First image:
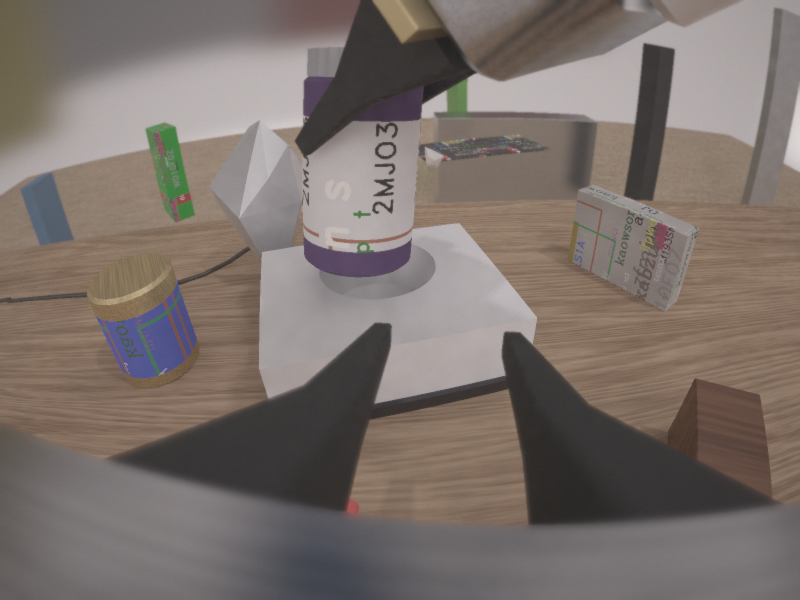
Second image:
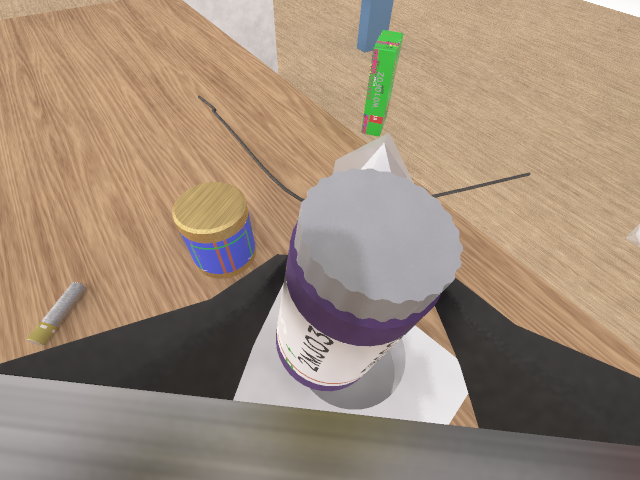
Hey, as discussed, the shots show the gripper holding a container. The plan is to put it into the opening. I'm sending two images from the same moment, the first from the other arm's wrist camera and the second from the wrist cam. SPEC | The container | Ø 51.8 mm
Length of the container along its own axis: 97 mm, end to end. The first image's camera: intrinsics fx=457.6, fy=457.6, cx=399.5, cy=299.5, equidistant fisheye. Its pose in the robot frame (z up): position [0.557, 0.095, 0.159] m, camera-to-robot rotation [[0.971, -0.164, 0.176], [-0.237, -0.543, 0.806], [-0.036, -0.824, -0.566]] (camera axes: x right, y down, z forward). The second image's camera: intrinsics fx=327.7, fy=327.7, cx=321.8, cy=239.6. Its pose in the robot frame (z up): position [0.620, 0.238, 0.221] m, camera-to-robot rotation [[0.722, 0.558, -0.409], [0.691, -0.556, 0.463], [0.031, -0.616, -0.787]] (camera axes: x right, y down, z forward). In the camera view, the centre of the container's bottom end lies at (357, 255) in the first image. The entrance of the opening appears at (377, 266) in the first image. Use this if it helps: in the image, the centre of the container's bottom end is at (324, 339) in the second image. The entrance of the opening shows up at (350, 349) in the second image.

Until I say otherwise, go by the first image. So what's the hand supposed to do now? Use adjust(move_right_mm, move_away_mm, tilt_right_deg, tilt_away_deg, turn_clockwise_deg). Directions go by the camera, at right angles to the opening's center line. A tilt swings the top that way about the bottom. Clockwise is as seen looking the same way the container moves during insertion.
adjust(9.7, 11.6, -6, -5, 0)
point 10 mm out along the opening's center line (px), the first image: (376, 249)
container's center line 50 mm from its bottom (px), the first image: (360, 154)
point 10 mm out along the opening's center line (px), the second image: (352, 342)
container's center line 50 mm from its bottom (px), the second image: (346, 297)
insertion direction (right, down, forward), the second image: [-0.03, 0.62, 0.79]
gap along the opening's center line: 13.7 mm
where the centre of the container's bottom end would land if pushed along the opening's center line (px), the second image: (324, 348)
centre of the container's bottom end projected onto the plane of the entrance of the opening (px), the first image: (359, 279)
